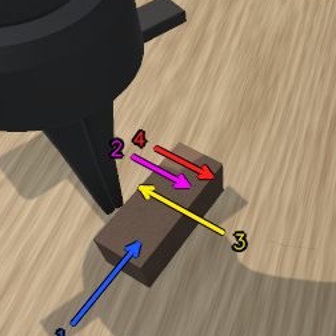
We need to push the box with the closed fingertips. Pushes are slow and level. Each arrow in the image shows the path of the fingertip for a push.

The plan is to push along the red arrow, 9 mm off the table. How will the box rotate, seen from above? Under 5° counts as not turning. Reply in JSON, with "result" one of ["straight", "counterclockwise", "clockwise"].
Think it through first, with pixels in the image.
The push goes from (156, 148) to (211, 176).
In the image, it goes mostly right.
The center of mass is at (164, 212). Projected to the push's height, it's at (165, 216).
The push's line passes above the center of mass.
Pushing right, above the center of mass, turns it clockwise.
Answer: {"result": "clockwise"}
